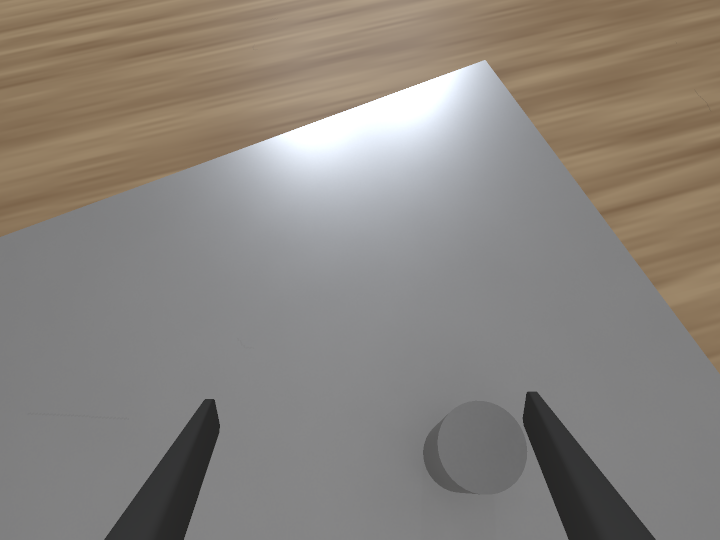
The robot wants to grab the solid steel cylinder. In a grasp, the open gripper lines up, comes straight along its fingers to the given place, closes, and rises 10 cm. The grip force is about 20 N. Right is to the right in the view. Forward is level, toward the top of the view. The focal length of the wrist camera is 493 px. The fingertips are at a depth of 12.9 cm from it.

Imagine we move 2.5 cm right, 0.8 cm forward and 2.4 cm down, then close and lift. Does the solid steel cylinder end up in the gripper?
Yes.

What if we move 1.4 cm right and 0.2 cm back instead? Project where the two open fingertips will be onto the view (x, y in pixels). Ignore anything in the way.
(271, 421) and (581, 414)
